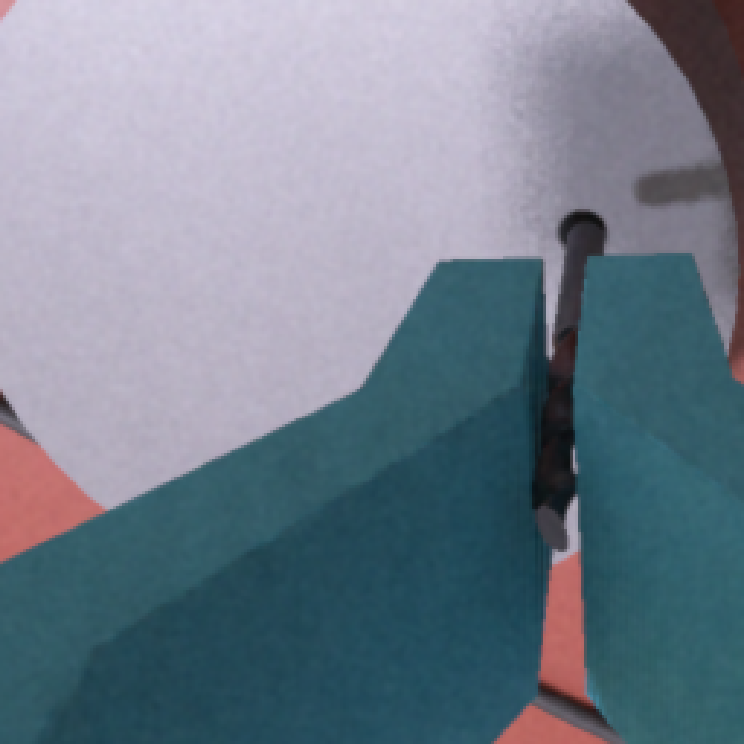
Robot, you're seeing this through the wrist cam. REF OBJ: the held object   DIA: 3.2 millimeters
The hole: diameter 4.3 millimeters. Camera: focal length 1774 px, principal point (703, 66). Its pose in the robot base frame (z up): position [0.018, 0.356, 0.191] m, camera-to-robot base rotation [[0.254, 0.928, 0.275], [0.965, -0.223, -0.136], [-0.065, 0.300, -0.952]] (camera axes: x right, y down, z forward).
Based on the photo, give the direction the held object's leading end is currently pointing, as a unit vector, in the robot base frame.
[0.03, -0.10, -0.99]
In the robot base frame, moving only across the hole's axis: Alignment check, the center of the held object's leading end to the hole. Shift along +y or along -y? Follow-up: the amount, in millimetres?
-y, 2.4 mm
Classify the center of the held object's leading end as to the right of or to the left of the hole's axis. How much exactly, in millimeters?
right, 0.4 mm
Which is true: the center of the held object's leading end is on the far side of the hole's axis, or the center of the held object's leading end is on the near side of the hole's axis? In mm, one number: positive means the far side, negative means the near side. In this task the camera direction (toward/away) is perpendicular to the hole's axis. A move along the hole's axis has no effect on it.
-3.9
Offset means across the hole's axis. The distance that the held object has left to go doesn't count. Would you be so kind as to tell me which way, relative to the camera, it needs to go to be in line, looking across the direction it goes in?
Away from the camera
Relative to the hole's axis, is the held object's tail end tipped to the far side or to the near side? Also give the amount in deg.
near side, 4.6°
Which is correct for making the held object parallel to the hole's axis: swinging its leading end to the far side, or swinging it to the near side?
near side
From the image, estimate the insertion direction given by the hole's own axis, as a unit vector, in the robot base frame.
[0.00, 0.00, -1.00]
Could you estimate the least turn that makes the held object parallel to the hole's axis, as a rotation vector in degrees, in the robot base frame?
[6, 2, 0]
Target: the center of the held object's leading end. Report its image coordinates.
(586, 238)
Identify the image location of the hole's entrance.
(583, 234)
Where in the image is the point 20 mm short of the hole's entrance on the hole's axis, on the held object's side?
(549, 334)
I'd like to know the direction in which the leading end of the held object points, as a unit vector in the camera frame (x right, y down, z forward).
[-0.02, -0.25, 0.97]
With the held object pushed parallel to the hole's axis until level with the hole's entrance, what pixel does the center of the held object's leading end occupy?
(600, 196)
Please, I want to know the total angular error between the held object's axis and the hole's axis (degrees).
6.0°
